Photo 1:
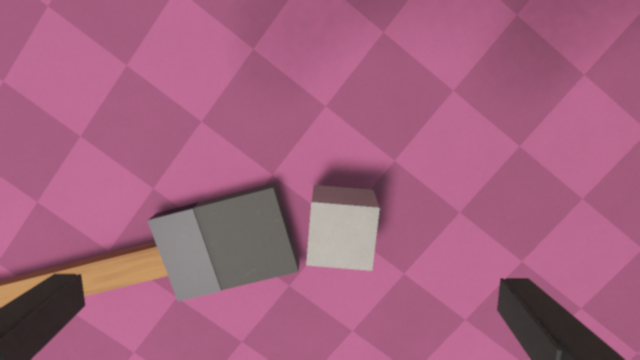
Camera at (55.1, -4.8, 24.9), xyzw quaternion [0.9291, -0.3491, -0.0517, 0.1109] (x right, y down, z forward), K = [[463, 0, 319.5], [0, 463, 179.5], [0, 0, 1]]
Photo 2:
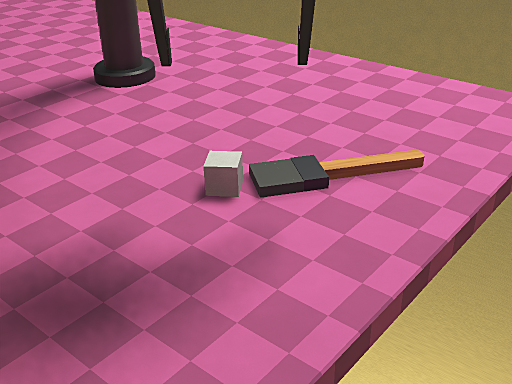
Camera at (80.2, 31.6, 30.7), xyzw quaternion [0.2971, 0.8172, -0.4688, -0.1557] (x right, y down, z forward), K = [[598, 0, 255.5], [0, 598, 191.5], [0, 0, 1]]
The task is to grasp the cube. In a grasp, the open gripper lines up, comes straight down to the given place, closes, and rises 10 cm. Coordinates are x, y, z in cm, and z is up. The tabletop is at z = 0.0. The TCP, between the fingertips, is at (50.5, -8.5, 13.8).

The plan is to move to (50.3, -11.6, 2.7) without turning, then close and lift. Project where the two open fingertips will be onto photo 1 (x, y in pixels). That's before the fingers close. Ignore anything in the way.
(239, 229) and (453, 231)

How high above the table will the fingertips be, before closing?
2.7 cm

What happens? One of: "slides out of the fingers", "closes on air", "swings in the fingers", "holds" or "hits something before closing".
holds

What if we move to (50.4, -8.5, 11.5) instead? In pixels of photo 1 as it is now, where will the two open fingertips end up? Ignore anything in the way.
(120, 256) and (470, 259)

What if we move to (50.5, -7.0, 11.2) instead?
(89, 216) and (438, 219)
